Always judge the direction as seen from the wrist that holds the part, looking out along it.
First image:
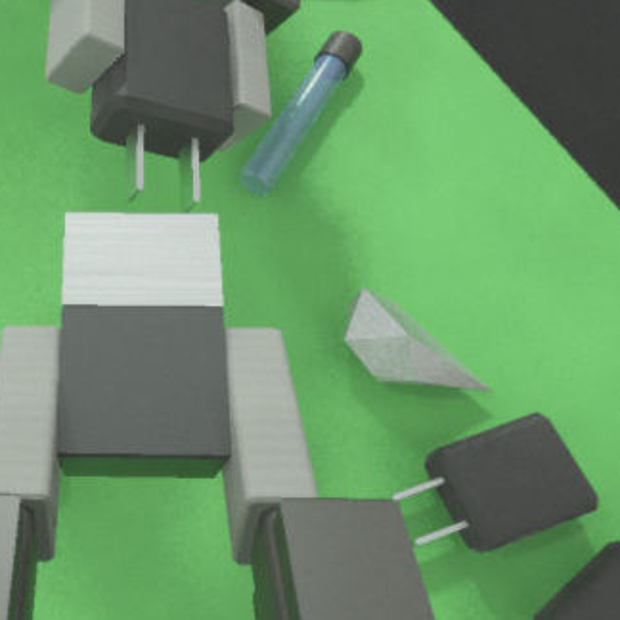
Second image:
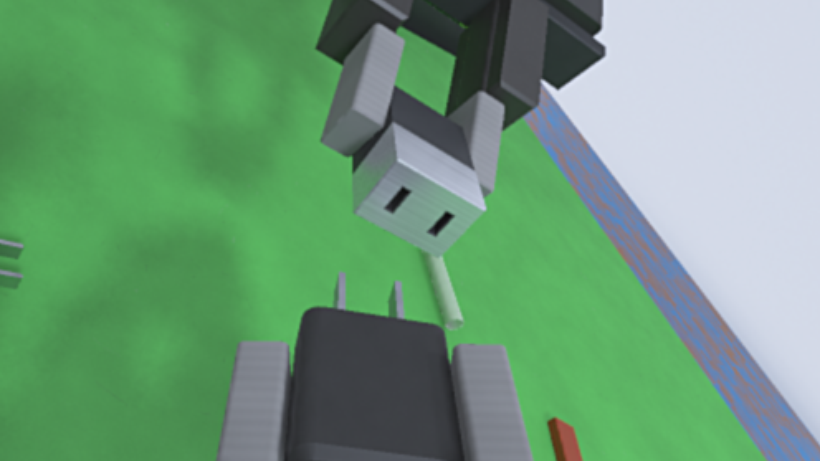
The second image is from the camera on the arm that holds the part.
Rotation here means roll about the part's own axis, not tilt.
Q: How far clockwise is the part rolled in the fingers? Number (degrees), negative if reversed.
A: 11
